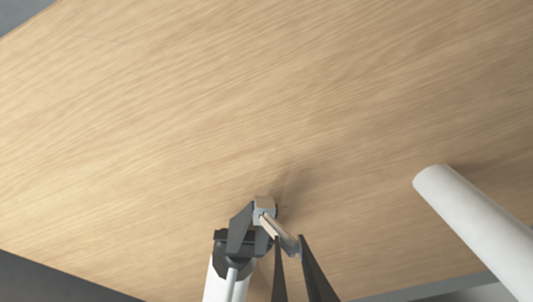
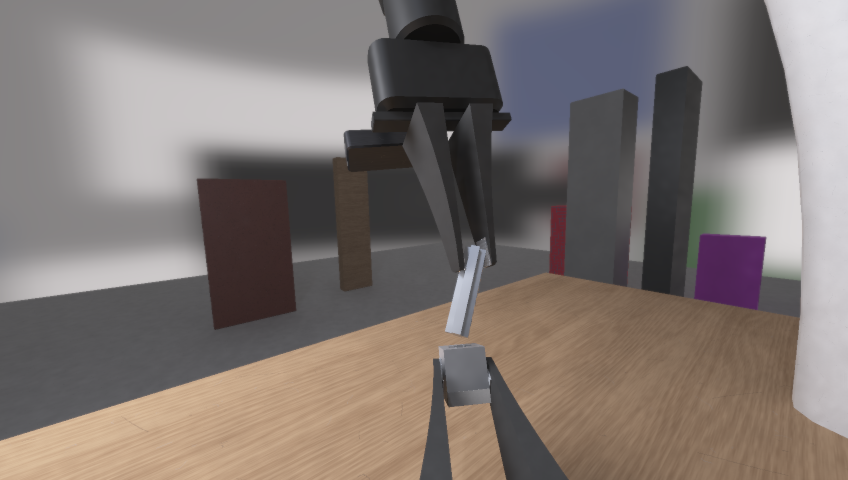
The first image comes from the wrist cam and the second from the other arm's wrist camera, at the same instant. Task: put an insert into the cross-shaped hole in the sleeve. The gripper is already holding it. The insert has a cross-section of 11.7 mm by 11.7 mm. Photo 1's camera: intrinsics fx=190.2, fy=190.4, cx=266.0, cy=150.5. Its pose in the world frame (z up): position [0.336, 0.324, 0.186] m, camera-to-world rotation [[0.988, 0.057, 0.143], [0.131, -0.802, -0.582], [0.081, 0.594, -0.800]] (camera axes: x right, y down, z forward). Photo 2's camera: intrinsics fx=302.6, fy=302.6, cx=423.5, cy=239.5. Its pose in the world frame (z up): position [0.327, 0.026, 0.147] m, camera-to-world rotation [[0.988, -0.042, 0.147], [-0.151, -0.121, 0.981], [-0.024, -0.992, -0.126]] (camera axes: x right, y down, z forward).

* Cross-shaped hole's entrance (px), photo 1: (264, 217)
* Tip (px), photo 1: (264, 218)
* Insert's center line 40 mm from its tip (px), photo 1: (288, 244)
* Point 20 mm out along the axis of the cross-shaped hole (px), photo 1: (267, 230)
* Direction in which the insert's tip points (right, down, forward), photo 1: [-0.47, -0.19, 0.86]
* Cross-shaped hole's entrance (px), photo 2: (460, 346)
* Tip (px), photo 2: (456, 334)
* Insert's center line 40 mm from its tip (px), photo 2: (473, 261)
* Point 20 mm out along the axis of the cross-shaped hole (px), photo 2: (456, 304)
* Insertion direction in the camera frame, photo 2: [0.08, 0.97, -0.24]
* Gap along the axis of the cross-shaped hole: 5 mm
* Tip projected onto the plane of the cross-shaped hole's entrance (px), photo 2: (457, 345)
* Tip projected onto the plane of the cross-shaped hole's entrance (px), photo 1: (264, 215)
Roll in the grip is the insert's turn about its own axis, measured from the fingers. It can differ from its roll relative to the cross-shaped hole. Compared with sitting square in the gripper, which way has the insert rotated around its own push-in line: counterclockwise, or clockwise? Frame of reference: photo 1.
It has rotated clockwise, by 24.6 degrees.
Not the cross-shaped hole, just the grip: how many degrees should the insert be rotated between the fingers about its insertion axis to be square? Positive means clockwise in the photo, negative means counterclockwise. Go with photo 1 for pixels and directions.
-24.6°
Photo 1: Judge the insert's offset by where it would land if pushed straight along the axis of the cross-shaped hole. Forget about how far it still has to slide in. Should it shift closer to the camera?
No
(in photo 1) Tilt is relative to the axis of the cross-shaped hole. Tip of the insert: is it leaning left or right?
Left.
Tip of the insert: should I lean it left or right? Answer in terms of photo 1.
Right.
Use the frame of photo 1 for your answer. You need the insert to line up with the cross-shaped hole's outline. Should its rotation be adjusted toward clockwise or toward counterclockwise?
It should be adjusted toward counterclockwise.
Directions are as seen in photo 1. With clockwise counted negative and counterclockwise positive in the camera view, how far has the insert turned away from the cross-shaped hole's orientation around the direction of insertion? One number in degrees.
-15.4°
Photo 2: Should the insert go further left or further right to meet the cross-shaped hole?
right
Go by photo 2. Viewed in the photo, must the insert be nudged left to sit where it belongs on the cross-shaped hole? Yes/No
No
